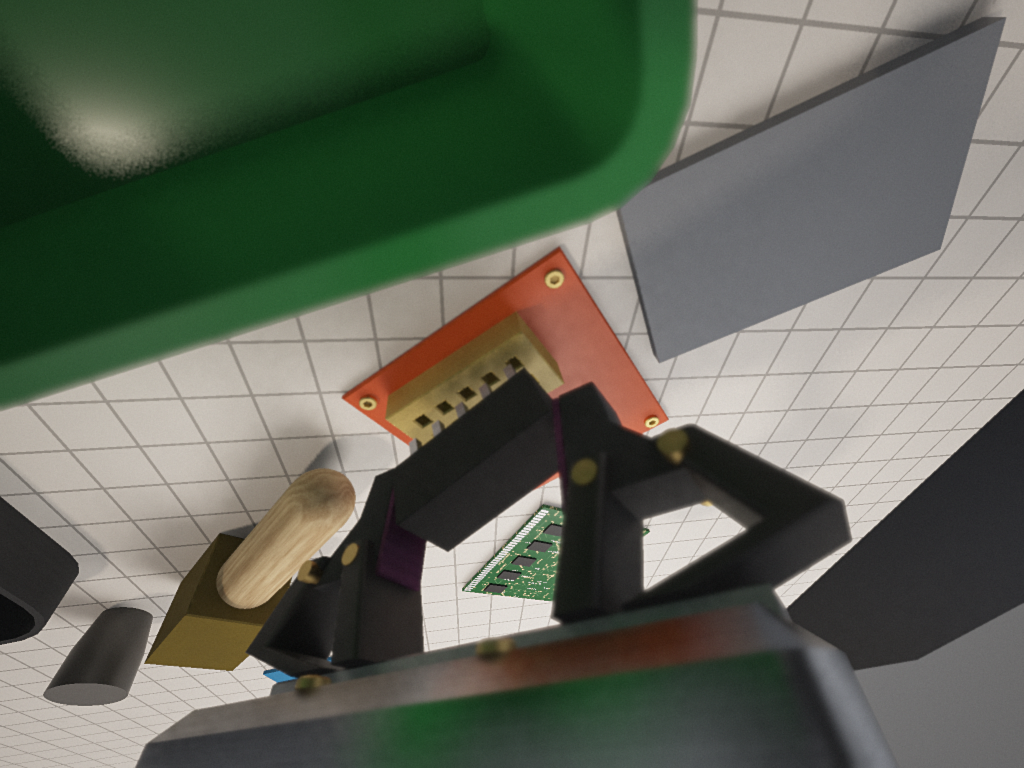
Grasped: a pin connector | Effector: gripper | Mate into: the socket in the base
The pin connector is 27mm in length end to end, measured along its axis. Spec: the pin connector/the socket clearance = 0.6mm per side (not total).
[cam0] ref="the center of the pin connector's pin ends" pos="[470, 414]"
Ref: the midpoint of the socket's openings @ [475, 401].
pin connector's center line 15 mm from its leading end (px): [482, 452]
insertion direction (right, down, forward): [-0.15, -0.64, 0.75]
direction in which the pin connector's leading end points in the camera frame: [-0.29, -0.54, 0.79]
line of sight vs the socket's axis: 43°
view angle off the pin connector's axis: 39°
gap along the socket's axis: 7.5 mm
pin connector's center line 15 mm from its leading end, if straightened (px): [474, 458]
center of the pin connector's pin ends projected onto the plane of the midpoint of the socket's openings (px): [469, 396]
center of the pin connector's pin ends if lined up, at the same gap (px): [477, 420]
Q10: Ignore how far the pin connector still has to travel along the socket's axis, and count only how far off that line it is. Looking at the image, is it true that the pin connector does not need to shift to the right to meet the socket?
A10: No
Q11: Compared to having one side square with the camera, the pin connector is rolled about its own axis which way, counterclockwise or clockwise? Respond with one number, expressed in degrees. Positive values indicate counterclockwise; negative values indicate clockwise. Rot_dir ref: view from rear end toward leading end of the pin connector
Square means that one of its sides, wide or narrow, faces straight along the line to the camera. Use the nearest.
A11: 24
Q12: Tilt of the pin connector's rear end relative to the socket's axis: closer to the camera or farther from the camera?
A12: closer
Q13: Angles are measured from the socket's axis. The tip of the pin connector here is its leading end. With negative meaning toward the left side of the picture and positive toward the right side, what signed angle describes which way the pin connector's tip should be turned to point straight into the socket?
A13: +8°
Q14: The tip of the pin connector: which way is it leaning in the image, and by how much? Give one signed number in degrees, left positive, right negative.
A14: 8°
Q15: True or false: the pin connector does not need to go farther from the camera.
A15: False
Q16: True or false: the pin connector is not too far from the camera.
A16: True
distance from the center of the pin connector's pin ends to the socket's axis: 2.8 mm
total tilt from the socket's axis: 10°
